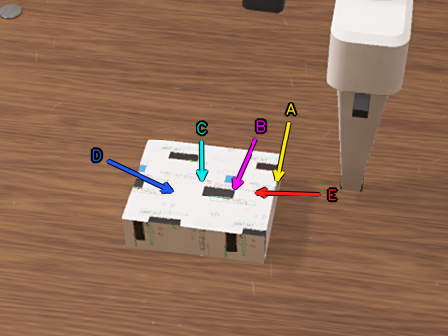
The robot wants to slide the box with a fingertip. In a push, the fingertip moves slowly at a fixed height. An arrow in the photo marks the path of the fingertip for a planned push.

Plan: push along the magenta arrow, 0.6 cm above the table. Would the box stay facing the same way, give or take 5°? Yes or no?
No

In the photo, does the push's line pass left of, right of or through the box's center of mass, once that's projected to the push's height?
Right of it

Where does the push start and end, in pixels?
From (255, 139) to (234, 187)
